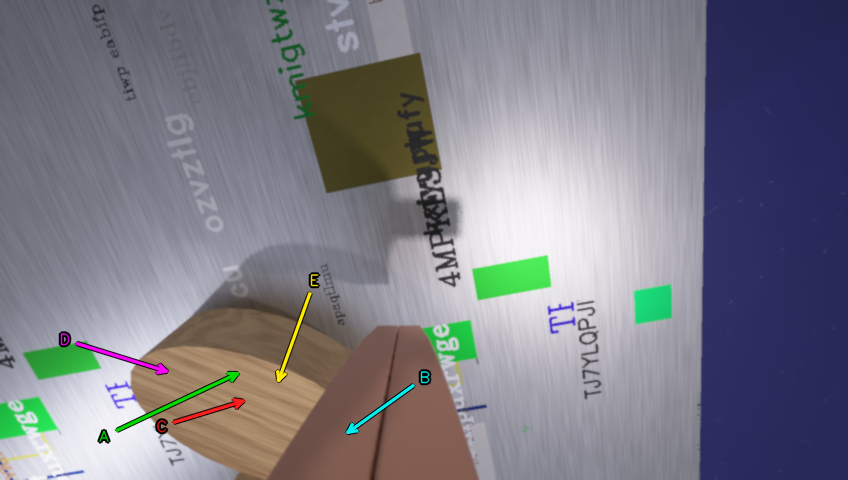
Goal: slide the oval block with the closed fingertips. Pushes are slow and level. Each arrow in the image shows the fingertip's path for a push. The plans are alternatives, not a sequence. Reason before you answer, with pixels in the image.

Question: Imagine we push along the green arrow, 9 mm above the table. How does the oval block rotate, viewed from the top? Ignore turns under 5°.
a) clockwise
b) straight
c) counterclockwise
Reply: Center of mass: (272, 394)
Path: (117, 430) to (237, 373)
Looking along the push, its line passes 14 mm left of the center of mass.
Pushing on the left turns it clockwise.
Answer: a

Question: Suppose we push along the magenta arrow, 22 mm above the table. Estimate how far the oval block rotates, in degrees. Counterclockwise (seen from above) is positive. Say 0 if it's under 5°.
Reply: Center of mass: (272, 394)
Path: (77, 343) to (166, 371)
Looking along the push, its line passes 1 mm left of the center of mass.
That leaves almost no lever to turn it.
Answer: 0
